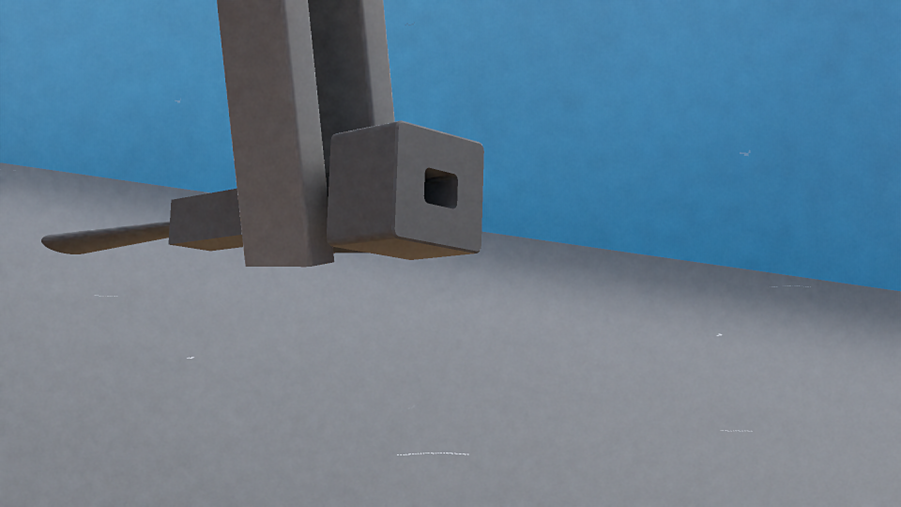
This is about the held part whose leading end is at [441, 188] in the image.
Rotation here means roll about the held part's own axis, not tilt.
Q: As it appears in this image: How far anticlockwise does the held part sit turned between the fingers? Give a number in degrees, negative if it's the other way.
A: -14.9
